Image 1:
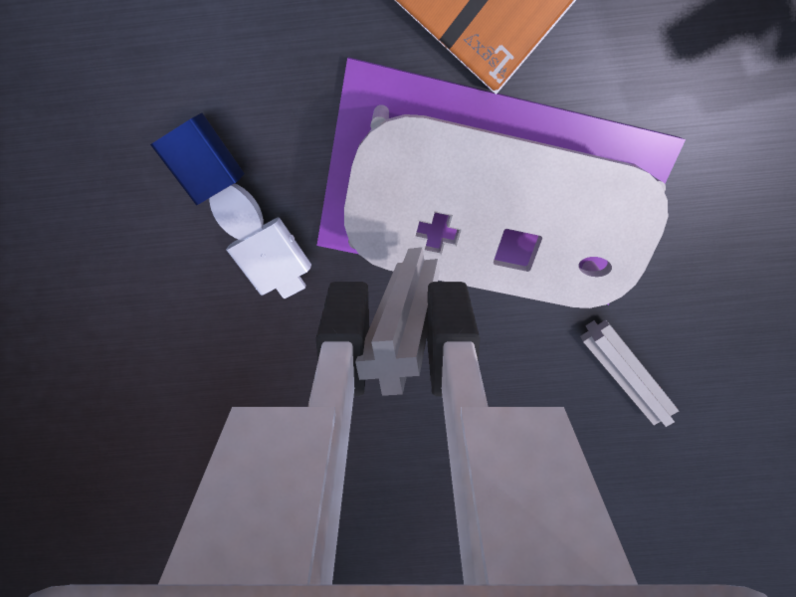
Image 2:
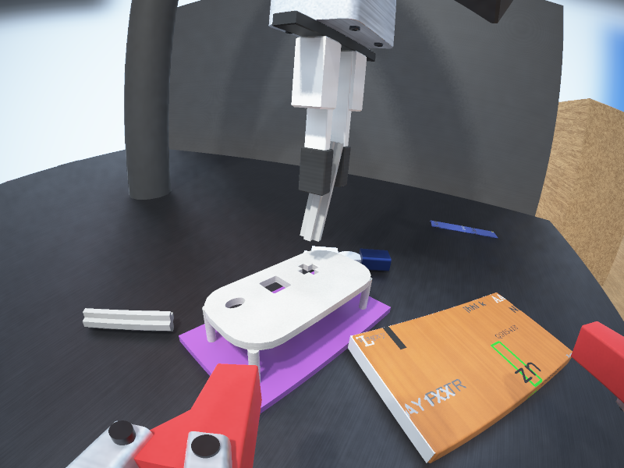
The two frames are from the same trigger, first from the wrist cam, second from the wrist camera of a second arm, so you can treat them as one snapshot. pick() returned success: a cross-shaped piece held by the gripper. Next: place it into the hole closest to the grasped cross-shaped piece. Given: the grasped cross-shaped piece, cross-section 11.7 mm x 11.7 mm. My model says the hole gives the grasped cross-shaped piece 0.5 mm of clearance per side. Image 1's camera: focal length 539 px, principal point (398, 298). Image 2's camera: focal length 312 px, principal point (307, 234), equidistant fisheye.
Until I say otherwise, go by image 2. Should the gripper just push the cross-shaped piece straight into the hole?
Not yet. Swing the cross-shaped piece's back end 8 degrees left and 5 degrees toward the camera, pivoting on its tip. Turn it 22 degrees clockwise, as seen from its back end. Shift the cross-shaped piece 7.4 mm toward the camera. Then push it straight in.
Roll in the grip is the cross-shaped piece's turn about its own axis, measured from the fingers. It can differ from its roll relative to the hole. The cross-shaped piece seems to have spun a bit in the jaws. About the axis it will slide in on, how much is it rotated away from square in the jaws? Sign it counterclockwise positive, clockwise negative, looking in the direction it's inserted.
9°
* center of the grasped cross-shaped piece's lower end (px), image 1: (418, 267)
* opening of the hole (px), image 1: (437, 233)
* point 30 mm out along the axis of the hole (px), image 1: (444, 276)
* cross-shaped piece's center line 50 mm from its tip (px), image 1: (392, 352)
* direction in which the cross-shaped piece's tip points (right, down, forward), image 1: [0.14, -0.39, 0.91]
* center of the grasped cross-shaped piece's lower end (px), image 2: (310, 237)
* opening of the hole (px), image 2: (308, 268)
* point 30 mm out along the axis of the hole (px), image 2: (312, 220)
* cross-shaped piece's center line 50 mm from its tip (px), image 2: (330, 152)
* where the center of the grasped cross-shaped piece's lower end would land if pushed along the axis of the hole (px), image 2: (308, 262)
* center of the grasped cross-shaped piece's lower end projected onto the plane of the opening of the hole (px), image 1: (416, 245)
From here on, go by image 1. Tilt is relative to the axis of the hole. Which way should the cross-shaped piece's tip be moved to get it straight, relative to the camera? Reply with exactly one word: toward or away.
toward
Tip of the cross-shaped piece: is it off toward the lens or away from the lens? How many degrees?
Away from the lens, 6°
